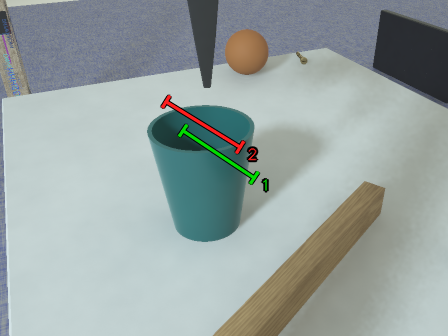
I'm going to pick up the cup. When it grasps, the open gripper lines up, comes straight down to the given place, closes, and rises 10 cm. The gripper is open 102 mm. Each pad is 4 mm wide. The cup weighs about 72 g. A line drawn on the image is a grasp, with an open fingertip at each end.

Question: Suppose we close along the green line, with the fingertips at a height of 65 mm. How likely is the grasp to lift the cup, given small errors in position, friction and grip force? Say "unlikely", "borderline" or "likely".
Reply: likely
